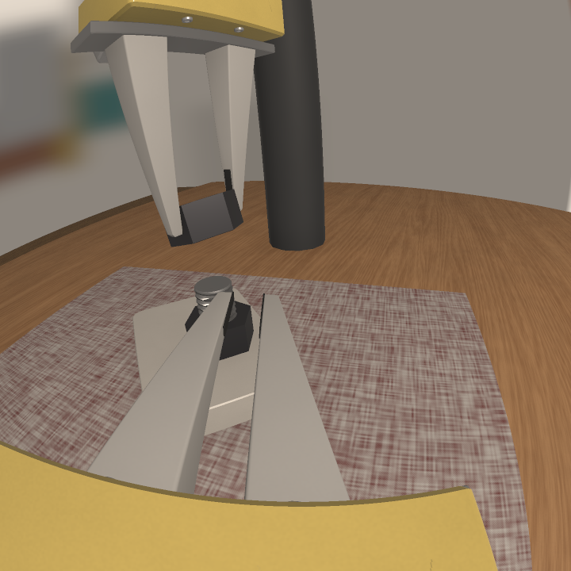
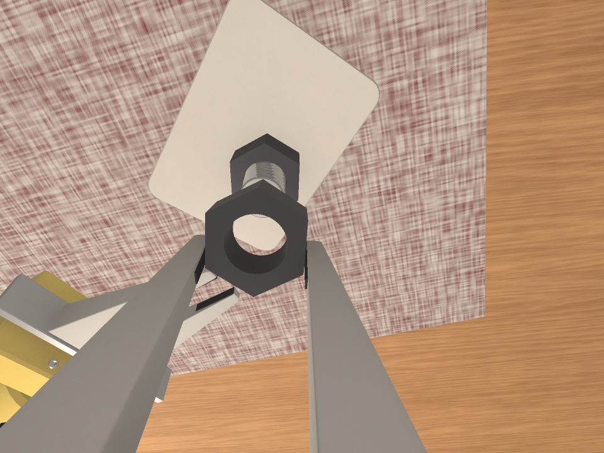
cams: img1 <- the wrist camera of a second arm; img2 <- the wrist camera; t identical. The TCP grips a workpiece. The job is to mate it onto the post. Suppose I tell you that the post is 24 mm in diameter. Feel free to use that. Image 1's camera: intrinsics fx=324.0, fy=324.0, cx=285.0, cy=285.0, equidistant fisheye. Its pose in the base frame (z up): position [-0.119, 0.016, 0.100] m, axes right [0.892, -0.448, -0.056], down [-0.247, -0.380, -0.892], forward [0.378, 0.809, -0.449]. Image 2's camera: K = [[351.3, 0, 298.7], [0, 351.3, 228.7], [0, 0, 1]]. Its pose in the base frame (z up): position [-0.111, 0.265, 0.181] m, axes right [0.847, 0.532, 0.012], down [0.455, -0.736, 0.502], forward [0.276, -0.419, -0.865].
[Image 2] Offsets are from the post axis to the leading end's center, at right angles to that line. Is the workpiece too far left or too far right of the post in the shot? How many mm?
Right, 2 mm
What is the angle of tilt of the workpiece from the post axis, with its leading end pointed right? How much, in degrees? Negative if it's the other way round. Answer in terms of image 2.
3
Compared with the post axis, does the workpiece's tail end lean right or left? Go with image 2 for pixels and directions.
Left
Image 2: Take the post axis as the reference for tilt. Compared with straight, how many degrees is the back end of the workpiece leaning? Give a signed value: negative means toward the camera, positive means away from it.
-13°
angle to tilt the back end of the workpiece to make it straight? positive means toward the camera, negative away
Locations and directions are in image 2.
-13°
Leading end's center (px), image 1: x=207, y=234
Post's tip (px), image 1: x=212, y=283
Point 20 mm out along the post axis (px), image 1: x=207, y=252
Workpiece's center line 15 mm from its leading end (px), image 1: x=200, y=209
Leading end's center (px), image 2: x=260, y=229
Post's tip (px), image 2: x=261, y=198
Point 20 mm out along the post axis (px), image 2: x=258, y=216
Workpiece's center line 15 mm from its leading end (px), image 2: x=257, y=240
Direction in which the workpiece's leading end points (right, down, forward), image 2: [-0.01, -0.29, 0.96]
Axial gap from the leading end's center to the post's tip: 31 mm
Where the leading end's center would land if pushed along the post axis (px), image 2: x=265, y=199
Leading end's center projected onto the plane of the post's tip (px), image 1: x=215, y=282
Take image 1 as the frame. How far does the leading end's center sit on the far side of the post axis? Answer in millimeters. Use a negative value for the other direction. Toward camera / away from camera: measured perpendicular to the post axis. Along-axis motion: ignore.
1
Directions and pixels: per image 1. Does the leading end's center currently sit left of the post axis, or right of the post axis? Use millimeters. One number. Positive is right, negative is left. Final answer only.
2
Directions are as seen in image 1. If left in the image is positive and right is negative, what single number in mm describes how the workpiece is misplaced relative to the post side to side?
-2 mm
